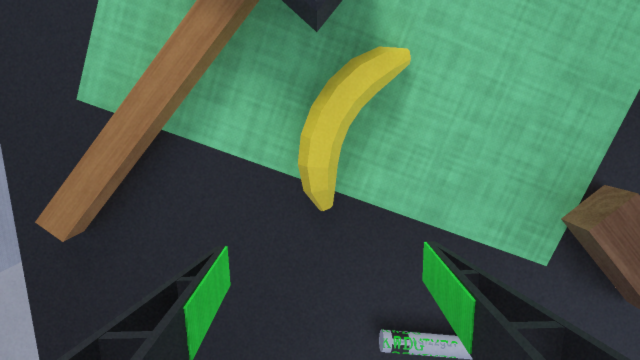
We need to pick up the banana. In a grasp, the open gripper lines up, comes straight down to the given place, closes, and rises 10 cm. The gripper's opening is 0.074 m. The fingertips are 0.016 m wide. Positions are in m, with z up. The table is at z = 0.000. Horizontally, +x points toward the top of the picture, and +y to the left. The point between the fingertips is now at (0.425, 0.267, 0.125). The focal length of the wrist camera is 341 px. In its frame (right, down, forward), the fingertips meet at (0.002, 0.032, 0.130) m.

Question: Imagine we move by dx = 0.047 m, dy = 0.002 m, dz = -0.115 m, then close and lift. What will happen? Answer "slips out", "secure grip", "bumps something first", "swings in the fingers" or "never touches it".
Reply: secure grip

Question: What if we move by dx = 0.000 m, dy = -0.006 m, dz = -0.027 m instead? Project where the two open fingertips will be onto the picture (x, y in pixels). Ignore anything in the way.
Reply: (257, 240) and (418, 236)

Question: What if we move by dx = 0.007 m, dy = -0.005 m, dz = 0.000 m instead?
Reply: (242, 249) and (438, 244)

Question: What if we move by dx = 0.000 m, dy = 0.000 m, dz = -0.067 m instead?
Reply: (258, 214) and (387, 211)

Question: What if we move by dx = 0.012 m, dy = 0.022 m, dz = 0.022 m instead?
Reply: (138, 260) and (376, 254)

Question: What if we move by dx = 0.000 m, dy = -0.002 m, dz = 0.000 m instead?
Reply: (235, 265) and (429, 261)

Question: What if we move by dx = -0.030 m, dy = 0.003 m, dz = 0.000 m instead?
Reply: (224, 337) and (410, 332)
